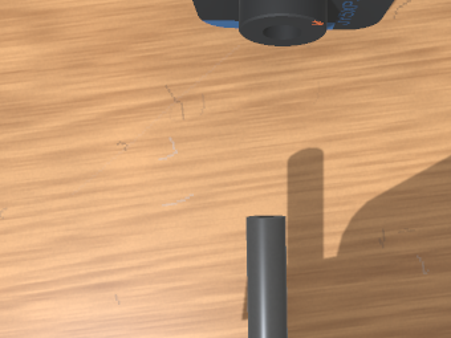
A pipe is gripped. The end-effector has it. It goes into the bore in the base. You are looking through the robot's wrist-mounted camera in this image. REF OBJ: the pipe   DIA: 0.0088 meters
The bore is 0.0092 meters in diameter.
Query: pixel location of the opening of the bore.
(282, 32)
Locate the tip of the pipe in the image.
(265, 216)
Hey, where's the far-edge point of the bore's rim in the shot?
(282, 39)
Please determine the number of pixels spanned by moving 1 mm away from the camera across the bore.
1.6
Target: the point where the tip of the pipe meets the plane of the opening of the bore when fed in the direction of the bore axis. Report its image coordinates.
(269, 29)
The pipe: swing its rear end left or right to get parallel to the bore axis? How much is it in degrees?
left, 2.0°
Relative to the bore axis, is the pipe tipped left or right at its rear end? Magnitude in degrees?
right, 2.0°
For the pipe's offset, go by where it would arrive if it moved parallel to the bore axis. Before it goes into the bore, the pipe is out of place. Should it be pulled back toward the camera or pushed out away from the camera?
Pushed out
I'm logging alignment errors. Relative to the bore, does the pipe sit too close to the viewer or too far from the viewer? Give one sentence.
It sits too close to the viewer.
